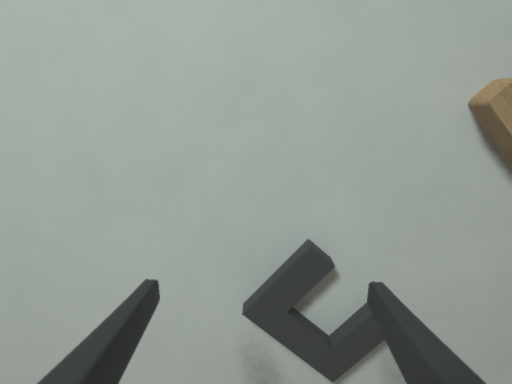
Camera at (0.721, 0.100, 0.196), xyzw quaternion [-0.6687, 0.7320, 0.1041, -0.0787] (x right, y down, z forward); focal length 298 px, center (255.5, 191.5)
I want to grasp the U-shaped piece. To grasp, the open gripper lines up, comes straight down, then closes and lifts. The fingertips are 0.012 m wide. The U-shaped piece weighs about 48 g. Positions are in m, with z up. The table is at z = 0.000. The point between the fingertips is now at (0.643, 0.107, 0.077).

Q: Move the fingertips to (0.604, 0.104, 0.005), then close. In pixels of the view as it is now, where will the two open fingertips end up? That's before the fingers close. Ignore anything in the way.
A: (206, 280) and (337, 281)

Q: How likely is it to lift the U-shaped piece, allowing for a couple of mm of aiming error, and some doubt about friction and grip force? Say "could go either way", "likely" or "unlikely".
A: likely

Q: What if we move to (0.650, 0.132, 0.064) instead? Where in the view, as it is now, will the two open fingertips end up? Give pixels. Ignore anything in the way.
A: (116, 266) and (306, 268)

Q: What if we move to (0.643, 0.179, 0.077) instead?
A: (7, 300) and (207, 303)

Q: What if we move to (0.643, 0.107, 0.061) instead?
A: (170, 271) and (356, 273)
